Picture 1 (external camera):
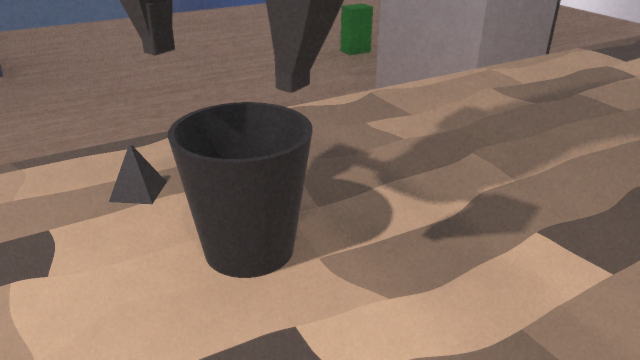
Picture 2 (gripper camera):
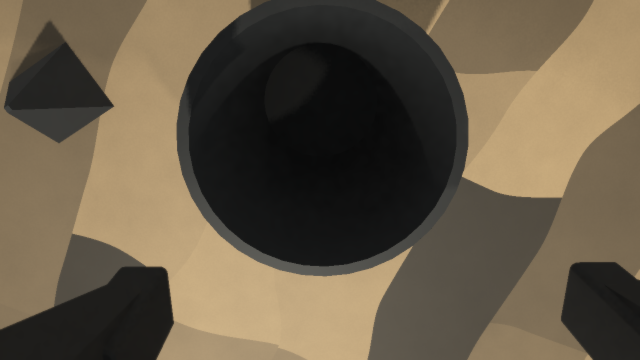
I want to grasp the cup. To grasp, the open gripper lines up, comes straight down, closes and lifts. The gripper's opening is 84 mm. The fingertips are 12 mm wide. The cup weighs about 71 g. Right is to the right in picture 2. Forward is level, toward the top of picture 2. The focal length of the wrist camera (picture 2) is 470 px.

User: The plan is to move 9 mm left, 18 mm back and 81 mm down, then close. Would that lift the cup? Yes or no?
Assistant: No
